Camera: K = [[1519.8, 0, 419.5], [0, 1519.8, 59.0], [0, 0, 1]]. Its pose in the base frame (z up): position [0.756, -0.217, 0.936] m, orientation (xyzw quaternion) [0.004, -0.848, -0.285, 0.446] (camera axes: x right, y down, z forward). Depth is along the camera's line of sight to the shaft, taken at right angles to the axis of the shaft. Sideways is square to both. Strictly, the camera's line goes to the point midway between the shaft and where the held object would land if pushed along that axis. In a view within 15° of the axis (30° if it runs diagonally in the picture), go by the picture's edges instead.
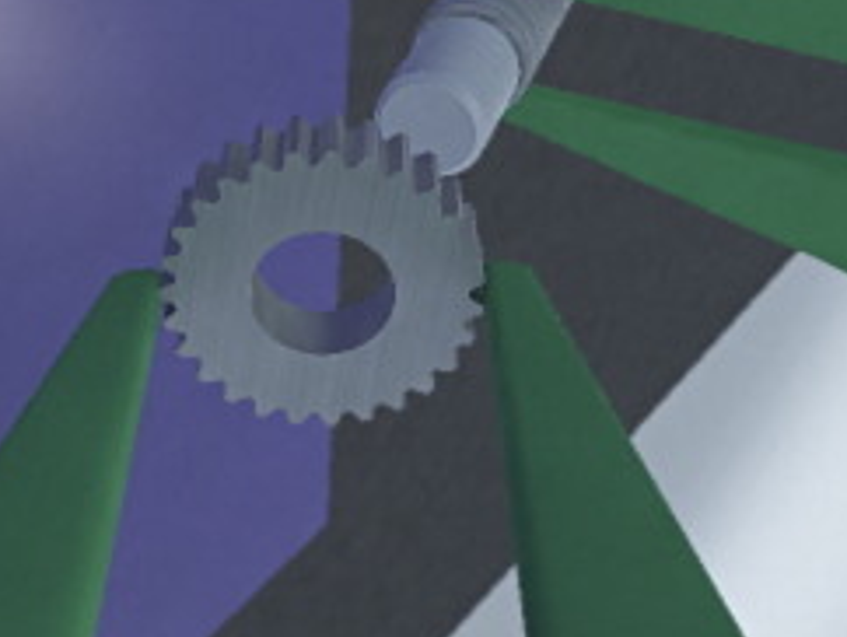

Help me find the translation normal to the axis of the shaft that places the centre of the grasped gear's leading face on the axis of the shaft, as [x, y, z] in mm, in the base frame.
[-0.7, 0.6, 1.9]
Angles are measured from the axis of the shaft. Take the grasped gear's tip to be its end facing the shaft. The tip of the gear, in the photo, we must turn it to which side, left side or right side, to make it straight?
right
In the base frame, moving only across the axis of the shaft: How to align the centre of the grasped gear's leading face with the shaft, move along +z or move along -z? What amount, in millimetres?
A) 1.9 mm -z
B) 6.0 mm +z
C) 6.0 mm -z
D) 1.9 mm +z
D
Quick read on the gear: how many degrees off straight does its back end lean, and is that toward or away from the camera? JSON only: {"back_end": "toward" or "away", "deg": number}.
{"back_end": "toward", "deg": 9}
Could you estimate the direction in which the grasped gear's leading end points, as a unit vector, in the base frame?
[-0.77, 0.09, -0.63]
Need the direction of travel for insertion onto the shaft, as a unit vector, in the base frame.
[-0.93, 0.00, -0.37]
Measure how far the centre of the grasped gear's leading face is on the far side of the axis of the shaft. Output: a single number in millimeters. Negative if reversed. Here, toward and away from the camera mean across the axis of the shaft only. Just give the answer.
-0.2
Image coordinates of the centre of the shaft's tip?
[427, 128]
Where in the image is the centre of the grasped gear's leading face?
[324, 252]
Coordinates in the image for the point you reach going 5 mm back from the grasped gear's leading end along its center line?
[322, 281]
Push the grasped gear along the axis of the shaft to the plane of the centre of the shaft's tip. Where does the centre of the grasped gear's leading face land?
[412, 117]
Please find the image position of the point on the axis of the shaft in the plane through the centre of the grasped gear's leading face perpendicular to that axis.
[342, 265]
